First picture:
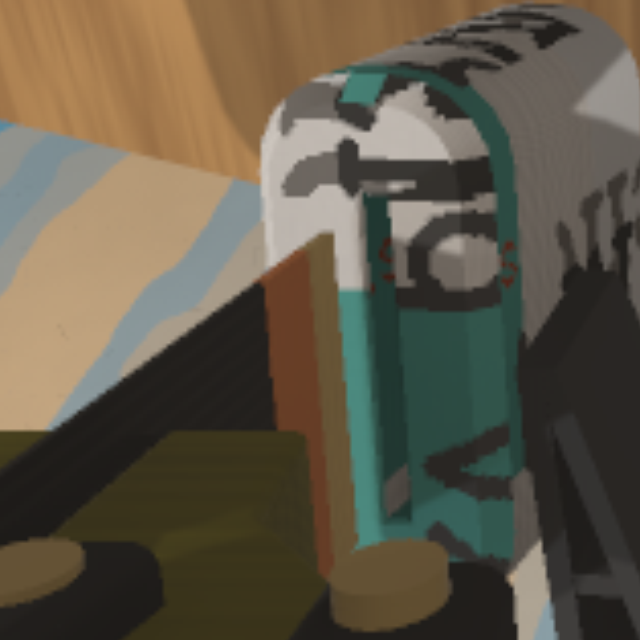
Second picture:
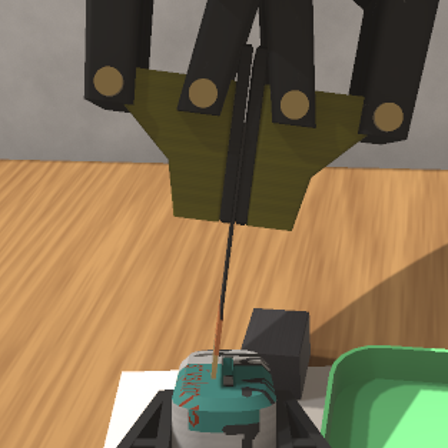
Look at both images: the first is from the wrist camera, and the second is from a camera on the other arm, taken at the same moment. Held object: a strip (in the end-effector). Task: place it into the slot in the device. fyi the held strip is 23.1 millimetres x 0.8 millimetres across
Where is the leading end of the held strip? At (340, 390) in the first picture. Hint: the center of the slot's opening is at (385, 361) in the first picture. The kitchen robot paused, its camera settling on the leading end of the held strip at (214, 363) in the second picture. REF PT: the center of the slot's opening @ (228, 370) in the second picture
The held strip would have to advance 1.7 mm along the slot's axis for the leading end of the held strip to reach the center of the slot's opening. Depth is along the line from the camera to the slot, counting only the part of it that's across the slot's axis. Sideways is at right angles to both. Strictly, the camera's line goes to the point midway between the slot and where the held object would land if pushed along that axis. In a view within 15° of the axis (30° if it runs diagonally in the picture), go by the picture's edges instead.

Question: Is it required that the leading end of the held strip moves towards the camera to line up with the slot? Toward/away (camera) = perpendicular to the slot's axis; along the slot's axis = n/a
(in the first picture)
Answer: Yes
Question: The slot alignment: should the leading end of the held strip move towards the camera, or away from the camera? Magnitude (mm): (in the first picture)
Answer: Towards, 3 mm
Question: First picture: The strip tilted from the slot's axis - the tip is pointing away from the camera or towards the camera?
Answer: Away
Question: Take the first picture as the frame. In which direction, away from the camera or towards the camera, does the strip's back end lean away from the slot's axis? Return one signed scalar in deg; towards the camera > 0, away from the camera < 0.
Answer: 5.3
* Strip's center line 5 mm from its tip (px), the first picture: (309, 420)
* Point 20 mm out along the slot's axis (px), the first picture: (212, 492)
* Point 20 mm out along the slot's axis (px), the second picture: (228, 261)
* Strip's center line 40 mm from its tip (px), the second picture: (242, 142)
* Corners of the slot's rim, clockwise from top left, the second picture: (223, 356), (232, 356), (234, 387), (222, 387)
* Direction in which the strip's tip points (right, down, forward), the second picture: [-0.12, 0.99, 0.10]
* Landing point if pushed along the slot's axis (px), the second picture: (214, 372)
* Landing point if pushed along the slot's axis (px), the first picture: (353, 380)
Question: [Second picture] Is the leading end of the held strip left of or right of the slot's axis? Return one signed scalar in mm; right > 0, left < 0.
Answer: -3
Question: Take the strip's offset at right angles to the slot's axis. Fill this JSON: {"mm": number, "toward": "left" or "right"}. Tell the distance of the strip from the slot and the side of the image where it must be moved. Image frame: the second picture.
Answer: {"mm": 3, "toward": "right"}
